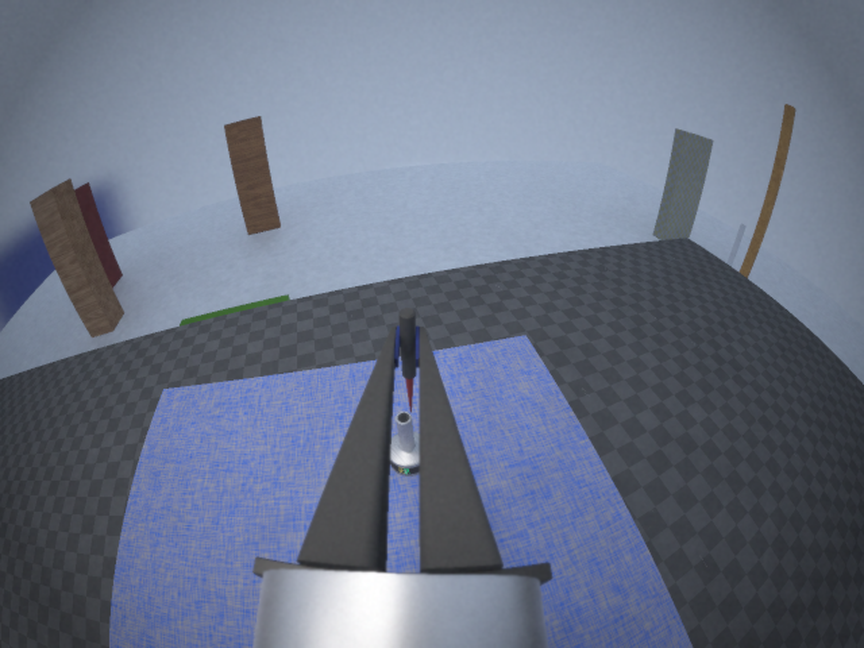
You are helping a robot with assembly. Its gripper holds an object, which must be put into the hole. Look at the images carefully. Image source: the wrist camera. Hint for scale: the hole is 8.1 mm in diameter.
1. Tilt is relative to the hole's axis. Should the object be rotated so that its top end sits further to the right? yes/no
no
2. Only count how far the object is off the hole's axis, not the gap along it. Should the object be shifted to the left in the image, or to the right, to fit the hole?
It should be shifted to the left.
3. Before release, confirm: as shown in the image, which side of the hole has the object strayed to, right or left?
Right
